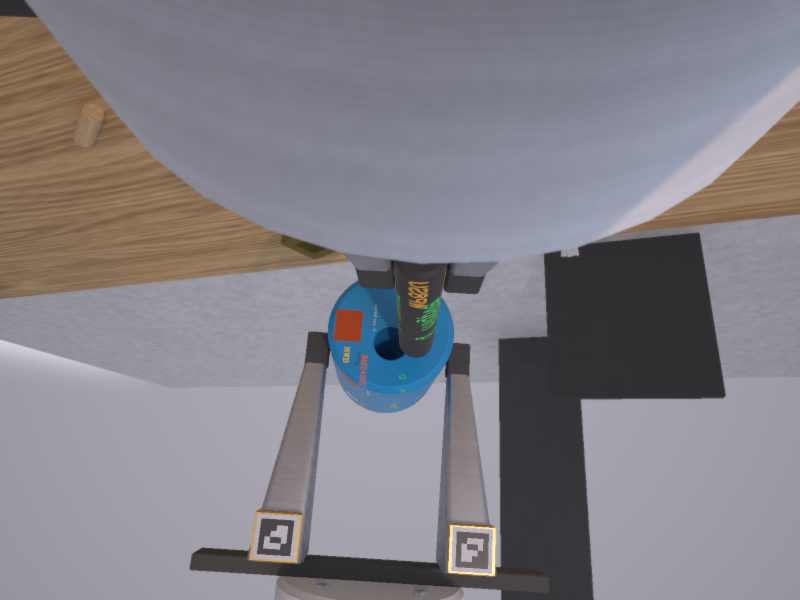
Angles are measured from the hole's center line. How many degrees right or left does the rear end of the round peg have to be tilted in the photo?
4° right.

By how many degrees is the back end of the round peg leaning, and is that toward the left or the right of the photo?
4°, toward the left.

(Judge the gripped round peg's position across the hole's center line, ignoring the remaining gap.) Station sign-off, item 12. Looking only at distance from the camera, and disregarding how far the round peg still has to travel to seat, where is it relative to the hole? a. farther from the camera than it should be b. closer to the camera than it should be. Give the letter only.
a

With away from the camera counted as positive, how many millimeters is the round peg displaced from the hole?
2.9 mm

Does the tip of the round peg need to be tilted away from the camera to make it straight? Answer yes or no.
no

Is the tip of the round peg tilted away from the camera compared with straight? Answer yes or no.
yes

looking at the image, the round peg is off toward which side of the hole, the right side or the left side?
the right side

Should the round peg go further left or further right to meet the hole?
left
